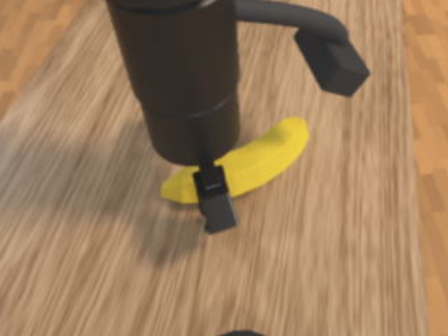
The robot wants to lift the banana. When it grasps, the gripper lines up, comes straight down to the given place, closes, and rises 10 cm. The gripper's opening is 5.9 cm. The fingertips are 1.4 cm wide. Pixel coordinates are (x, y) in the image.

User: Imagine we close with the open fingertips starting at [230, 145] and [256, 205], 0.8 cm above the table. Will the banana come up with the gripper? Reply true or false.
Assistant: true
